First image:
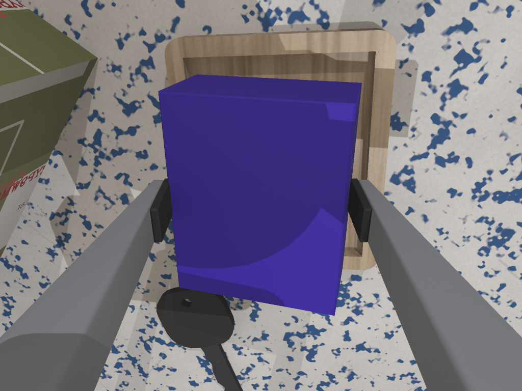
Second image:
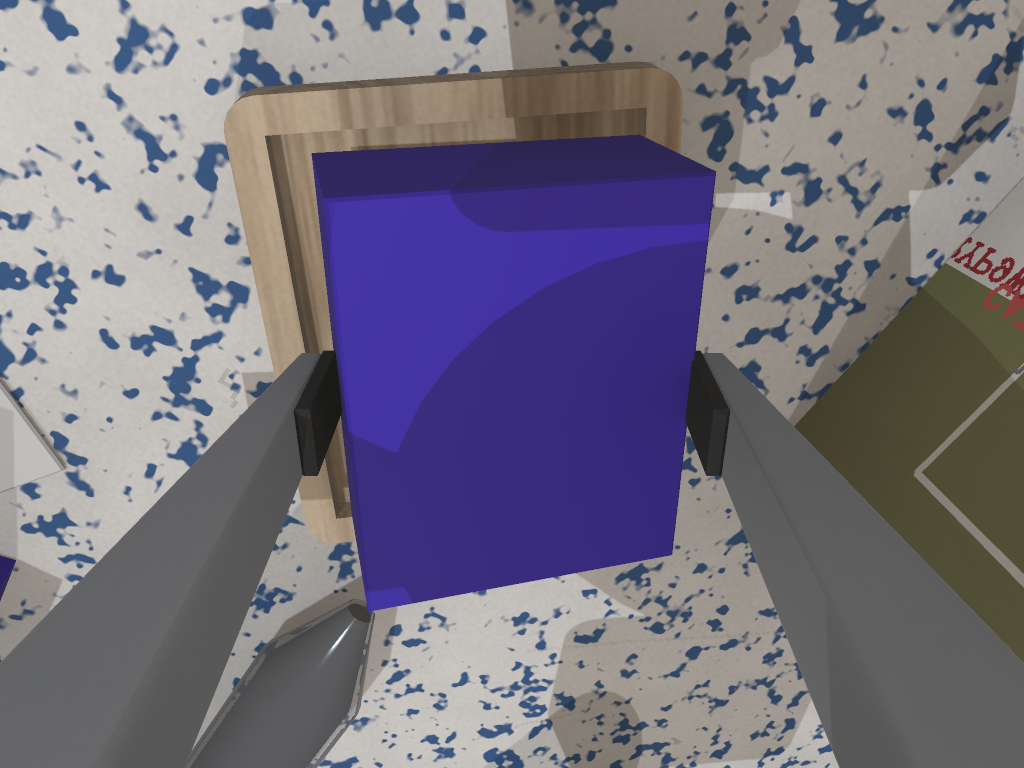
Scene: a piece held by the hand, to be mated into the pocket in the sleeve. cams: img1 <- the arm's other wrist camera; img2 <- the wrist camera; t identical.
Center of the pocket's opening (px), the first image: (279, 165)
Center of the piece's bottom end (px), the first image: (274, 175)
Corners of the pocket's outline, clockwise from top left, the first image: (182, 57), (375, 51), (362, 256), (206, 251)
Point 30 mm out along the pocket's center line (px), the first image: (268, 213)
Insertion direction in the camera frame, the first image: [0.13, -0.43, 0.89]
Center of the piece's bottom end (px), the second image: (485, 336)
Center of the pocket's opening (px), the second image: (475, 333)
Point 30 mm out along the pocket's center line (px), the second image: (498, 439)
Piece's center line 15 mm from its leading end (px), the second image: (513, 382)
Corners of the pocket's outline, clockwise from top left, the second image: (264, 135), (646, 107), (635, 484), (336, 518)
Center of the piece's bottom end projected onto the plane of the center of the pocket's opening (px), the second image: (482, 323)
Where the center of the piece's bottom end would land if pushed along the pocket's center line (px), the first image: (275, 170)

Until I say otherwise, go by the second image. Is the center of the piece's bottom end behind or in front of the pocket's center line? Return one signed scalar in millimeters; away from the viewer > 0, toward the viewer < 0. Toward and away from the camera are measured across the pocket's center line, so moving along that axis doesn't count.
-1.4

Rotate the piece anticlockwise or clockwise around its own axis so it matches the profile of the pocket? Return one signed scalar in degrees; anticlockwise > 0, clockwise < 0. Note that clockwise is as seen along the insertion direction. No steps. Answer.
3

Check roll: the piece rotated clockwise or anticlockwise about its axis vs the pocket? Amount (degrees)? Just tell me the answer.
3° clockwise

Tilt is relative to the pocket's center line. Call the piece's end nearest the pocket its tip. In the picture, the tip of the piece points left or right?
left

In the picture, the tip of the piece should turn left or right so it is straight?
right

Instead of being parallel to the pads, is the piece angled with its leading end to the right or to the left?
Left

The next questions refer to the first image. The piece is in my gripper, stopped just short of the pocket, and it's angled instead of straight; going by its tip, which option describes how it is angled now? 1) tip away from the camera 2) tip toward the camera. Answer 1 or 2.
2

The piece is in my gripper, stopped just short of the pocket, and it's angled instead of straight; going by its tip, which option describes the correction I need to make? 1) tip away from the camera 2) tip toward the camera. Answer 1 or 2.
1
